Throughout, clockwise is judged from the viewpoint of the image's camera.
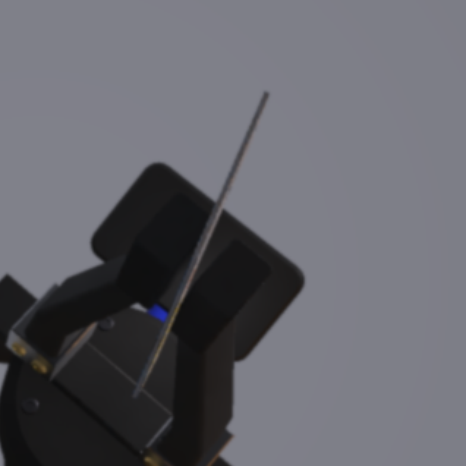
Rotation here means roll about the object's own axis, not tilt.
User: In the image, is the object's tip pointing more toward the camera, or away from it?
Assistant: Toward
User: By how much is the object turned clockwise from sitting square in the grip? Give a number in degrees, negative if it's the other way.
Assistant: -17
